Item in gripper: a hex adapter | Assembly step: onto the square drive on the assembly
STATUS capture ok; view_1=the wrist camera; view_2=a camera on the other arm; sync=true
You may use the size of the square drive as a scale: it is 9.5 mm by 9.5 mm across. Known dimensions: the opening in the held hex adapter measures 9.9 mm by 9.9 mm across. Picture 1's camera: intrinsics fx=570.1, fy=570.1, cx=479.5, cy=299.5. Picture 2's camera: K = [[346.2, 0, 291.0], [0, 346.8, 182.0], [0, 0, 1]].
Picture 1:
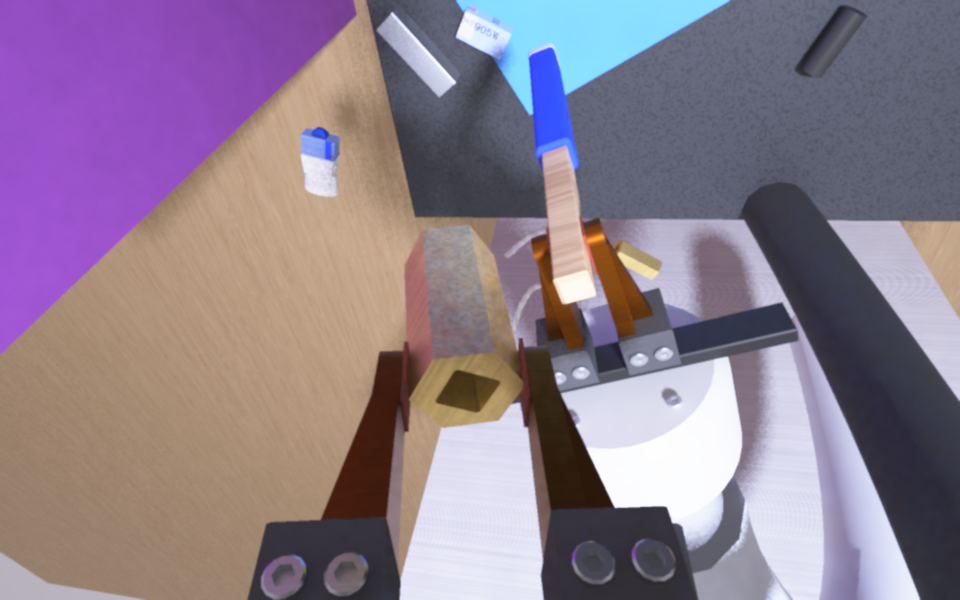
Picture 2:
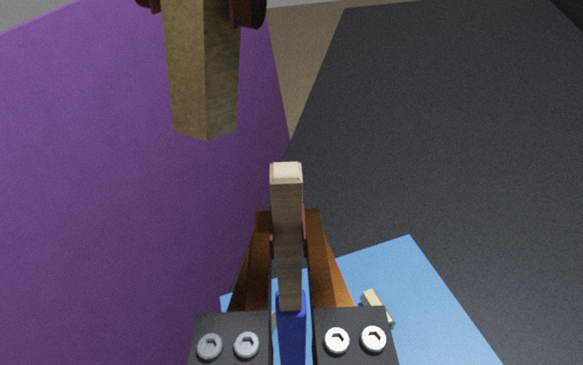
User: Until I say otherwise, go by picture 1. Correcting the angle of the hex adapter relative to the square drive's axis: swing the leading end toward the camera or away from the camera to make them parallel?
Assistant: toward
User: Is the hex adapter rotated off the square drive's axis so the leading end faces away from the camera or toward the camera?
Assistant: away
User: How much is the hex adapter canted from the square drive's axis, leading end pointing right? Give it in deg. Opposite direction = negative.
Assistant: -9
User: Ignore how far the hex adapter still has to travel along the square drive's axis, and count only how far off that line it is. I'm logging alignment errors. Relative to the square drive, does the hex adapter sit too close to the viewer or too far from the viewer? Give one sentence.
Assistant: It sits too close to the viewer.
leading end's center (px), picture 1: [449, 259]
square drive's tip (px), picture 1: [575, 290]
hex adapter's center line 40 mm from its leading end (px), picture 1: [465, 373]
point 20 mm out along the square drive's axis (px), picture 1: [582, 344]
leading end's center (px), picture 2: [204, 121]
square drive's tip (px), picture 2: [285, 169]
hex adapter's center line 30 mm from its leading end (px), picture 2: [202, 30]
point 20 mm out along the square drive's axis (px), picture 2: [283, 108]
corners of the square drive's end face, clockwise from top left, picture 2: [272, 161], [298, 160], [299, 177], [272, 178]
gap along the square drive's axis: 3 mm
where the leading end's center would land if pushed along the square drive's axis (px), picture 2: [206, 128]
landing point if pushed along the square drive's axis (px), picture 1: [450, 253]
